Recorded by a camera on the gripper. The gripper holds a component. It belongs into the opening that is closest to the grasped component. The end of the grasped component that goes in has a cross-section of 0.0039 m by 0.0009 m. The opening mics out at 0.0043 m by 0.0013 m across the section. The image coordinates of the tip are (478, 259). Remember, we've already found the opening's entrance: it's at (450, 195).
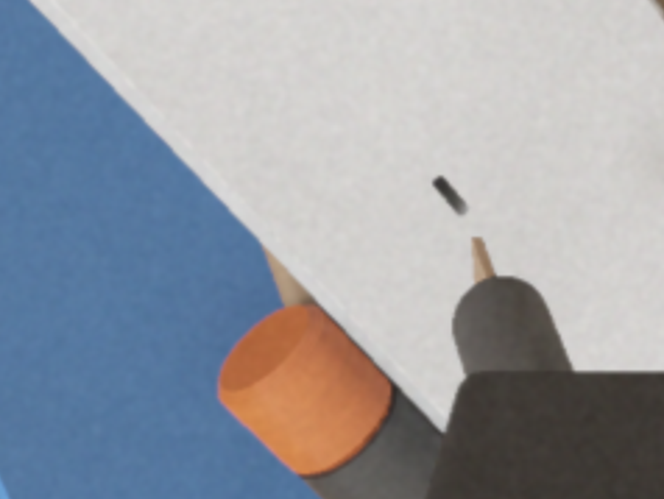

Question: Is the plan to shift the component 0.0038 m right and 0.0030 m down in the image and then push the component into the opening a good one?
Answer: Not yet. Swing the component's rear end 7 deg right and 3 deg up in the image, pivoting on its tip. Twist it 35 deg counterclockwise, as seen from its rear end. Then make that move, and slide it straight in.
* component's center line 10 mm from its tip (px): (497, 314)
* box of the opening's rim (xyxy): [429, 173, 471, 218]
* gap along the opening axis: 0.0235 m
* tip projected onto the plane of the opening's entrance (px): (405, 167)
